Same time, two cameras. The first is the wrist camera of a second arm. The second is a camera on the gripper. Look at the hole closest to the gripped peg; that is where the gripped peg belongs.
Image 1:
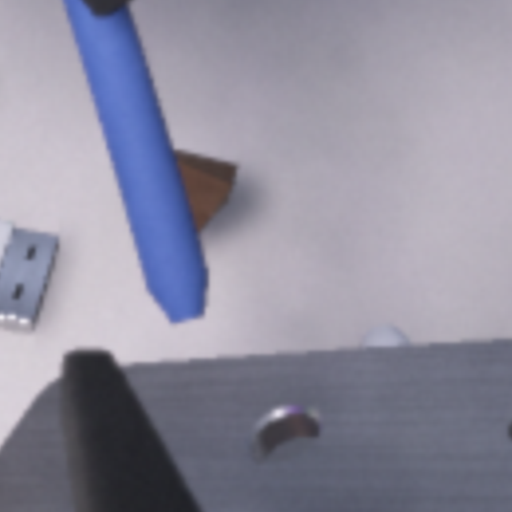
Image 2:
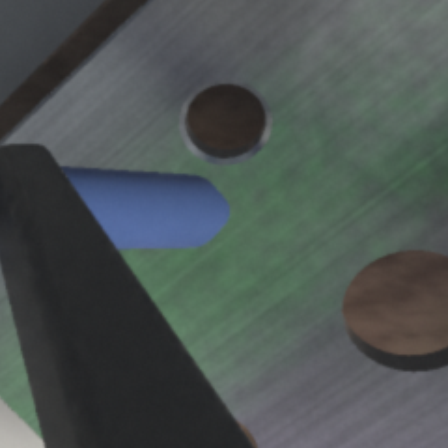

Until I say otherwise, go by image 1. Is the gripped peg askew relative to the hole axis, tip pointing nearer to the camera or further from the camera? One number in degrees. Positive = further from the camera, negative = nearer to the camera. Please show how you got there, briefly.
If it were straight, the gripped peg would be seen about 61° from end-on
It's seen about 92° from end-on
Its rear end leans 92 - 61 = 31° further from the camera, so its tip points nearer to the camera
So: -31

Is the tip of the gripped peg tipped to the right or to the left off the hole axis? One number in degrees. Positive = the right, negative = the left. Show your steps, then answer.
Tip at (188, 320)
30 mm back along its center line: (124, 95)
If it were straight, that would be at (81, 115)
The difference has a component of 47.5 px to the right
At about 8.19 px/mm, that's 47.5 / 8.19 = 5.8 mm
Its rear end leans asin(5.8 / 30) = 11° that way, so its tip points to the left
So: -11
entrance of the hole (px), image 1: (283, 433)
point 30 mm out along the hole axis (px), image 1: (198, 254)
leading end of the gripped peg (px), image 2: (212, 211)
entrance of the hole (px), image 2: (224, 122)
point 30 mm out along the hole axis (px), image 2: (216, 191)
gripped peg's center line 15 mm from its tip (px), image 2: (137, 209)
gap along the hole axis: 22.6 mm
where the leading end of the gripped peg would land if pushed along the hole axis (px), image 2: (219, 157)
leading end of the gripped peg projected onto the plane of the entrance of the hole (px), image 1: (252, 449)
